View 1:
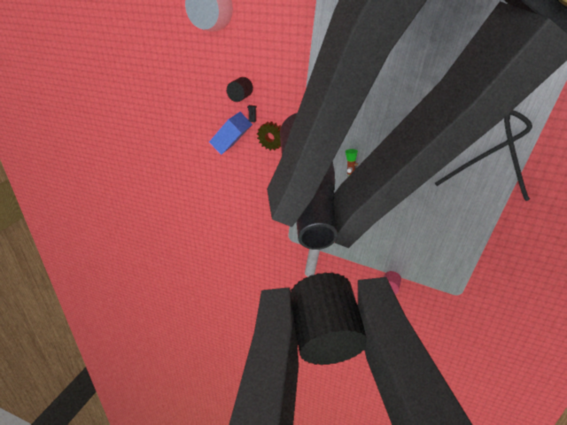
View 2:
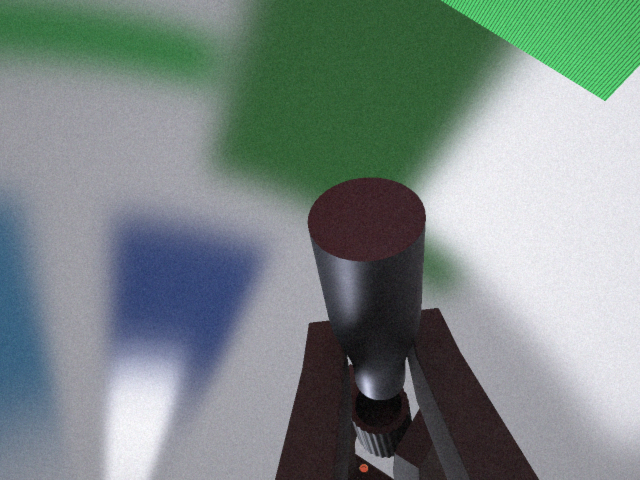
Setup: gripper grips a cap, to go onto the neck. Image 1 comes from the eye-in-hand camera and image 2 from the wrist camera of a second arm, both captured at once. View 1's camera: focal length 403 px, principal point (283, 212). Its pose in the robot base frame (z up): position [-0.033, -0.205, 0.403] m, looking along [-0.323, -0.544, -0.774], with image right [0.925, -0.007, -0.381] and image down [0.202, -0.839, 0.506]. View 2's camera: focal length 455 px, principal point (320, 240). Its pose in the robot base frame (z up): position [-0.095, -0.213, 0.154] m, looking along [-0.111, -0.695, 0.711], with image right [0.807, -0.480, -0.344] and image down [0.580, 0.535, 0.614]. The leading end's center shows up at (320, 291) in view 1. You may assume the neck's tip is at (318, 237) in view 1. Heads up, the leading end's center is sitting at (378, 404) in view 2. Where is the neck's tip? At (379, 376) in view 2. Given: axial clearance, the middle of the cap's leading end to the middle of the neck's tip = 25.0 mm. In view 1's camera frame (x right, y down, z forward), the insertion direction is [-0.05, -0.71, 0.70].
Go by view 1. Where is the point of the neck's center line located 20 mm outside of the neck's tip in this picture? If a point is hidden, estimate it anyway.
(324, 279)
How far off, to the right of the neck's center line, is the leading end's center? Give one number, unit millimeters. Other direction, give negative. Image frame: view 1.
-1.9
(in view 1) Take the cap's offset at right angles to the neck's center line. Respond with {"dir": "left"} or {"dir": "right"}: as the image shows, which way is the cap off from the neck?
{"dir": "left"}
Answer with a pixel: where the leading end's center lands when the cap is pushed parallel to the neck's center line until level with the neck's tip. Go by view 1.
(313, 238)
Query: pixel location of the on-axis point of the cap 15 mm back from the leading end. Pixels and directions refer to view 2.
(382, 421)
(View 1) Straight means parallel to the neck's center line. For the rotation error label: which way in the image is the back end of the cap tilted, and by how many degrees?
Right, 5°
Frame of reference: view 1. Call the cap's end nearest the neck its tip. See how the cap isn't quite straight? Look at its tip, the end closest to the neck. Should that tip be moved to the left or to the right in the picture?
Right
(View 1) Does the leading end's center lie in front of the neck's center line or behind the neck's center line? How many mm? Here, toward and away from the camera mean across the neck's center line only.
0.0 mm
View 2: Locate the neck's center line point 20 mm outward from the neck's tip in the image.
(382, 401)
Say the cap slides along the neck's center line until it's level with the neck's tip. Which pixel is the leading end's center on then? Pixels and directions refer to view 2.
(374, 373)
